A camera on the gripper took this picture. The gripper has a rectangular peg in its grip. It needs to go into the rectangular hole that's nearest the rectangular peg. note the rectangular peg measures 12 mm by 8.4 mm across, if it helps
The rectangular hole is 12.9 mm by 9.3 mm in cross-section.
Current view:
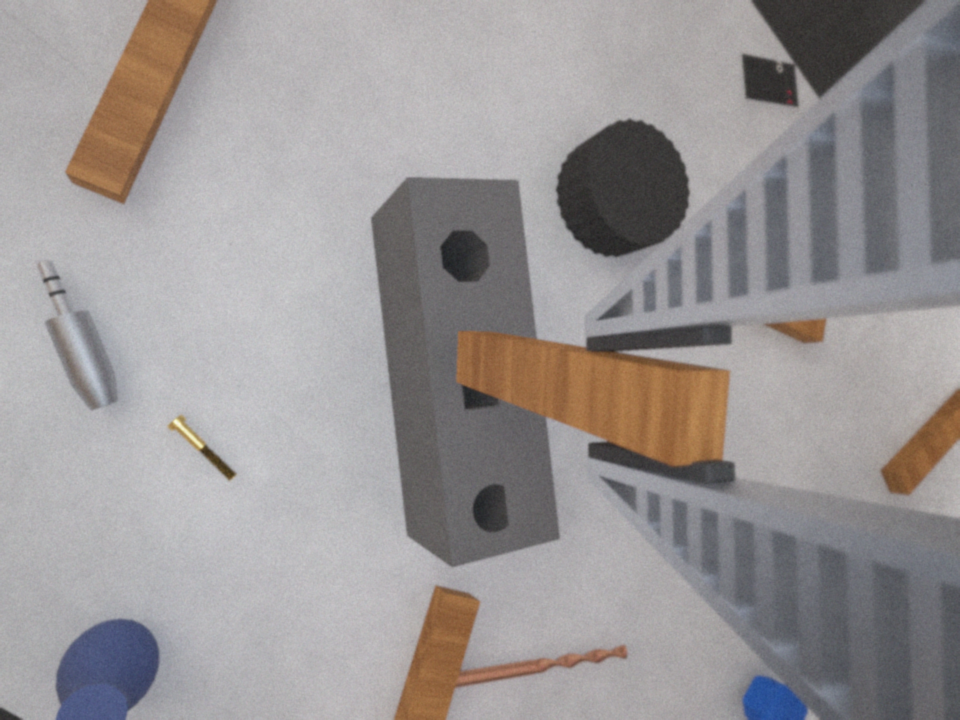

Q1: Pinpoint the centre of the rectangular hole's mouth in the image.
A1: (479, 381)

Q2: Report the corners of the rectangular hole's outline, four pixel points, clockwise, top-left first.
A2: (460, 358), (493, 354), (499, 404), (466, 409)

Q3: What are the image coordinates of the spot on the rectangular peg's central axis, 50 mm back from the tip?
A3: (597, 389)

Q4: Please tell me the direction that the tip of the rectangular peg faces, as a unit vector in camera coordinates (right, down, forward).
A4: [-0.41, -0.11, 0.91]

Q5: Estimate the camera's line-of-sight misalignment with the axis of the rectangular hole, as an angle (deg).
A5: 24 deg

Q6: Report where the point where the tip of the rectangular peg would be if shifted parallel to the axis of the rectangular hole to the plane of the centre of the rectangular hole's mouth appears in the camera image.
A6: (459, 358)

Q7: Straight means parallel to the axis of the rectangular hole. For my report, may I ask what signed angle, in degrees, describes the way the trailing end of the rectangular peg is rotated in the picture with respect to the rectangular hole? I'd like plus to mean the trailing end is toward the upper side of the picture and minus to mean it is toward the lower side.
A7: -10°

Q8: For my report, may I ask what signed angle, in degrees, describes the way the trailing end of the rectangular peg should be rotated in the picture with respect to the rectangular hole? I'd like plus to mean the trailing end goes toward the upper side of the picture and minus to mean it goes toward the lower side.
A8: +10°

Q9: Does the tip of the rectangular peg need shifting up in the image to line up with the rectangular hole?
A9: No

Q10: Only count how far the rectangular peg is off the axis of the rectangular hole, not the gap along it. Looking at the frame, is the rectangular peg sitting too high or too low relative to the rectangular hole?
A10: Too high

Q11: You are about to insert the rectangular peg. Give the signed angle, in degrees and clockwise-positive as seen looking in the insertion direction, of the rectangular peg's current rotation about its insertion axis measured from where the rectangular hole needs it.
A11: +5°

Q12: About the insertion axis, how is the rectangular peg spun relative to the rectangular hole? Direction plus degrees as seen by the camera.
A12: CW 5°

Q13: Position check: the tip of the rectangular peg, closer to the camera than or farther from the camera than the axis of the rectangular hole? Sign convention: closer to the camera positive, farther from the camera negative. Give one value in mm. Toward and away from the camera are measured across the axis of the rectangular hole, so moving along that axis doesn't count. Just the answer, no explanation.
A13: 4.9

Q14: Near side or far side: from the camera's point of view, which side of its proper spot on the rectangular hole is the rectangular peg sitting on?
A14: Near side
